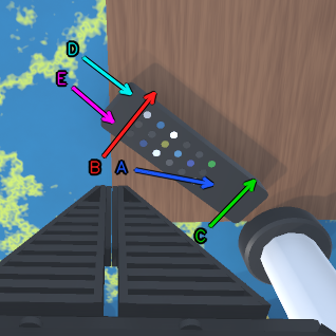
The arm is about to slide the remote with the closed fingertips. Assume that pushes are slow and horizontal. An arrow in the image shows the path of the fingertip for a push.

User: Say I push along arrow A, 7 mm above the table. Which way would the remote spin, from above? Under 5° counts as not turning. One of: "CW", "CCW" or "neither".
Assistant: CCW
